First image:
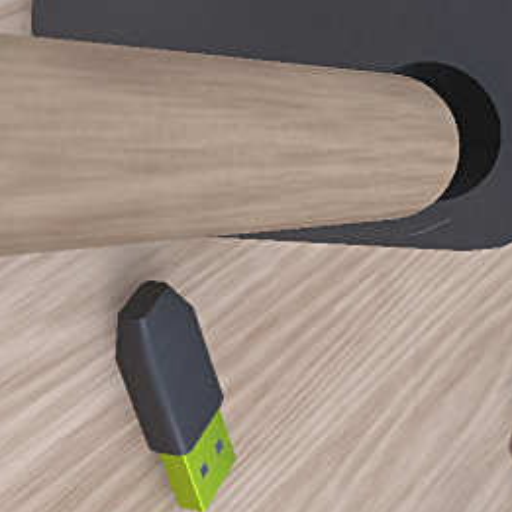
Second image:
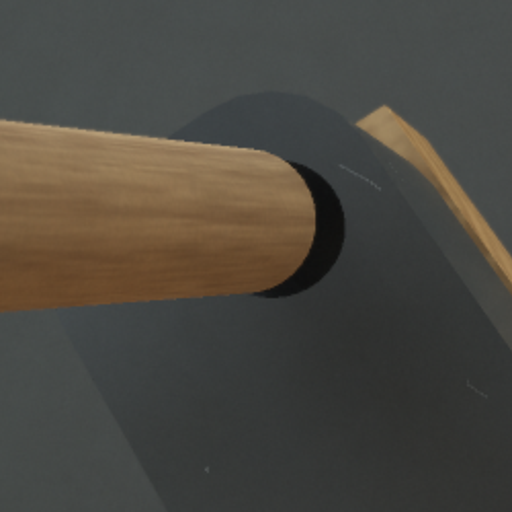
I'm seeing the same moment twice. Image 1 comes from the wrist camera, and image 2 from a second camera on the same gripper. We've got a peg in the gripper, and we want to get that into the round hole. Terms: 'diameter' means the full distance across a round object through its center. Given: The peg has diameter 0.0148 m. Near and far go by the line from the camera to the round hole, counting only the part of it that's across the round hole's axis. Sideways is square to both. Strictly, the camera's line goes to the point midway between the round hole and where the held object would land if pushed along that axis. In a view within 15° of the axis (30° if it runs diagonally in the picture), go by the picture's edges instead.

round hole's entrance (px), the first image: [427, 131]
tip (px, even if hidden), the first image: [388, 146]
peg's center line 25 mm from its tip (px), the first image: [276, 146]
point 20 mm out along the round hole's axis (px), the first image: [348, 161]
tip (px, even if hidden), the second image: [246, 221]
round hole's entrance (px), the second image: [271, 228]
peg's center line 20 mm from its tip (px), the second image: [158, 219]
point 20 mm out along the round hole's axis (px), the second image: [218, 212]
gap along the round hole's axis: 10 mm
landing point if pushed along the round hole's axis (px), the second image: [271, 229]
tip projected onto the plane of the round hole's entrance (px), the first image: [426, 131]

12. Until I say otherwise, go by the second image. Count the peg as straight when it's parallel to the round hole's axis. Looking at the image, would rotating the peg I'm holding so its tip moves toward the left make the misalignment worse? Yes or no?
No

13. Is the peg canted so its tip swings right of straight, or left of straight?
Right

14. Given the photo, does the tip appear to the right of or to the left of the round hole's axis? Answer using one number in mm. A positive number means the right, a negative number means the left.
0

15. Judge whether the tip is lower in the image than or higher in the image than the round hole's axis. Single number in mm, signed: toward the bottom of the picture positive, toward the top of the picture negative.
0

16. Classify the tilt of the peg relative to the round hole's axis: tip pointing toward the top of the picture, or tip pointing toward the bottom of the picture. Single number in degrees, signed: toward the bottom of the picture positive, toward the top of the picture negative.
-4

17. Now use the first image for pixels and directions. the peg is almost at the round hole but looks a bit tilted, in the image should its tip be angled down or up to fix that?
its tip should be angled up.

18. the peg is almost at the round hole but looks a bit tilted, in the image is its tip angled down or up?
its tip is angled down.
